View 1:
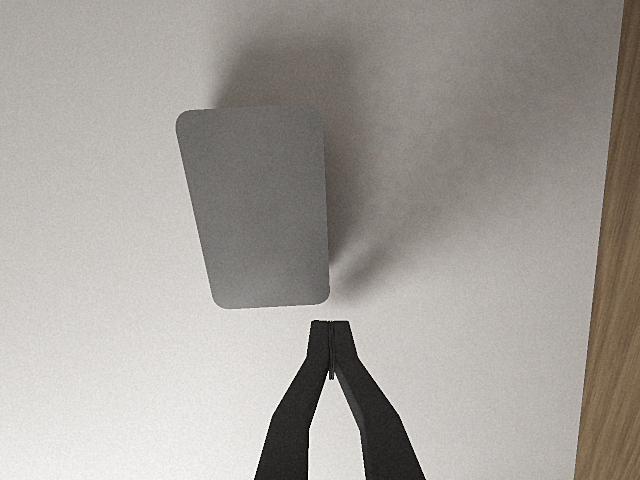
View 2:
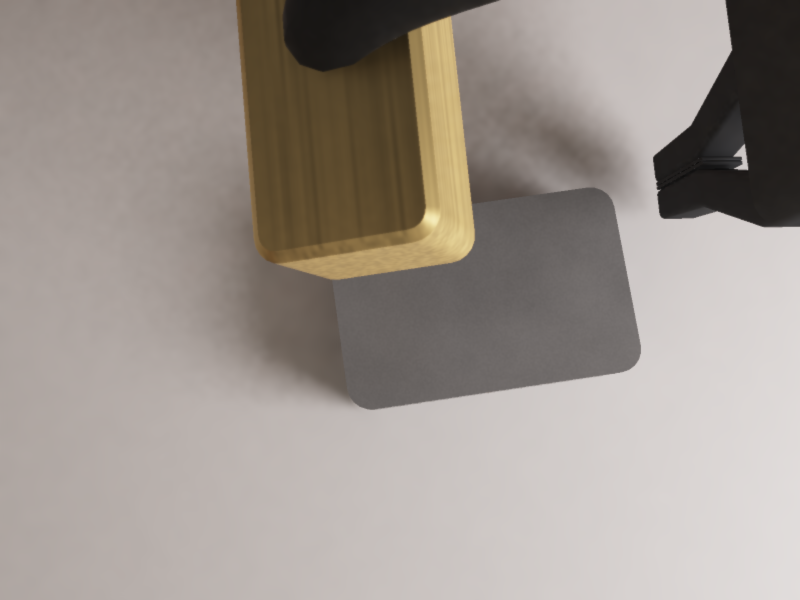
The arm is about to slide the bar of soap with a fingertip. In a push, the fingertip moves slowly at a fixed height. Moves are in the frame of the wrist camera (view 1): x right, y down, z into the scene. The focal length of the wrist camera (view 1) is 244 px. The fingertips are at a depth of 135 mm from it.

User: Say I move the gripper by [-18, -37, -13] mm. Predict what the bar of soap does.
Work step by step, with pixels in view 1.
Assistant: The push goes from [329, 328] to [295, 263].
In view 1, it goes mostly up.
The center of mass is at [267, 213].
The push's line passes through the center of mass.
Pushing up, through the center of mass, slides it with almost no turn.
Answer: It slides along with almost no turn.
